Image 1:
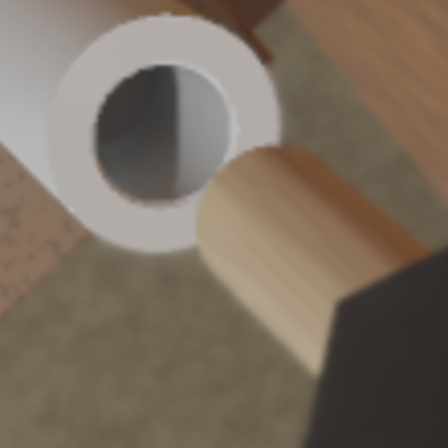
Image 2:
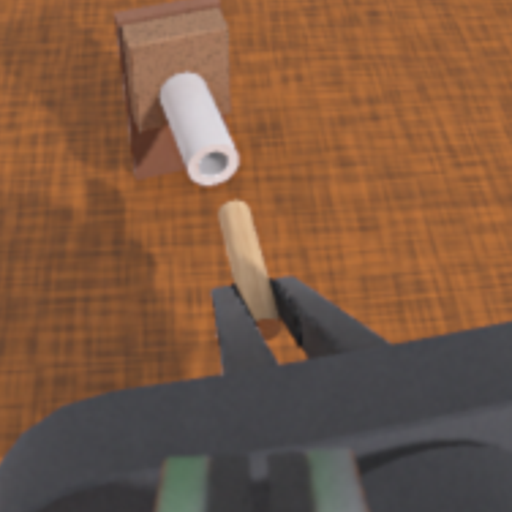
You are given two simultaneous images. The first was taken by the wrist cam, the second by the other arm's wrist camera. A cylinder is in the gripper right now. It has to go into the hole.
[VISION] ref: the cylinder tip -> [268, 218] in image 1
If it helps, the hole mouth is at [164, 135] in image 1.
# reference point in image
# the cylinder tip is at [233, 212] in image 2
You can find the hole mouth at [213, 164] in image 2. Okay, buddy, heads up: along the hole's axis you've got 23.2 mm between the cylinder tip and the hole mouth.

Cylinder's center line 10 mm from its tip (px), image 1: [331, 275]
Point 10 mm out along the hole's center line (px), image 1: [206, 168]
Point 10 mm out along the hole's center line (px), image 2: [221, 184]
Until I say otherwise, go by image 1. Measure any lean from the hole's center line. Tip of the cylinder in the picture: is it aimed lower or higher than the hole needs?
higher
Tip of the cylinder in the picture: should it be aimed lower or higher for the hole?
lower
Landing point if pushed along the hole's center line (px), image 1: [163, 136]
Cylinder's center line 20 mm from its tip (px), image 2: [245, 259]
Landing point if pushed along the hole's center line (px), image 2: [213, 164]
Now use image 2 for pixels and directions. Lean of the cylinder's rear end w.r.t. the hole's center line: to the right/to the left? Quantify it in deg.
6° left
